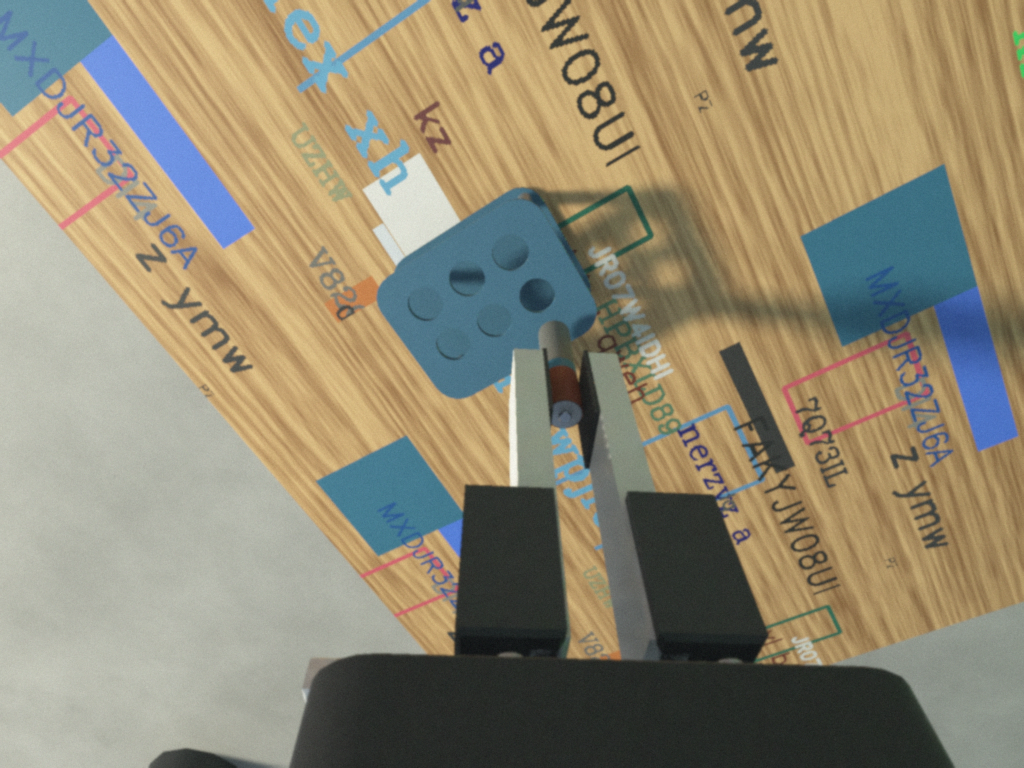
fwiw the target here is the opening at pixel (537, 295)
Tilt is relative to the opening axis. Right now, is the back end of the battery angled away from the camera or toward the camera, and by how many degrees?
Away from the camera, 10 degrees
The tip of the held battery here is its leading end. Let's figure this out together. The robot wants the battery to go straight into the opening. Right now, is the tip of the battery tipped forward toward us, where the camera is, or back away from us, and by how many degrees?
Forward toward us, 10 degrees.
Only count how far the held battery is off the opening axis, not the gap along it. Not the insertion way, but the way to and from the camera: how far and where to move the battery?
11 mm closer to the camera
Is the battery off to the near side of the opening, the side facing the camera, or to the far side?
far
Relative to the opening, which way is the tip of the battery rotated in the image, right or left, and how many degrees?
Left, 3 degrees
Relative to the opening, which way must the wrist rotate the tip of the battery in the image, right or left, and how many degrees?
Right, 3 degrees
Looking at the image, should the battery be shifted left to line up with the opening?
Yes
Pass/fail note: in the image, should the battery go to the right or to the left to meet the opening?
To the left
